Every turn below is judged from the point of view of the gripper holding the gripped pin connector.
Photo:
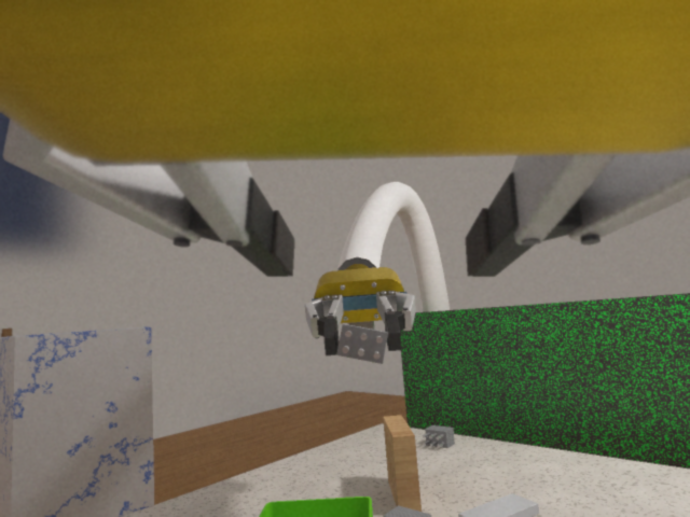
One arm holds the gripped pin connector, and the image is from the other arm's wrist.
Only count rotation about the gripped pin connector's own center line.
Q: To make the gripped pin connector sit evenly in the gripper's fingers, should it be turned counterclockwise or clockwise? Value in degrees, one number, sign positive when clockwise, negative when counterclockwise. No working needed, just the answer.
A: 15

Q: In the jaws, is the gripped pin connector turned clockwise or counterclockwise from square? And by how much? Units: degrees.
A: 15° counterclockwise
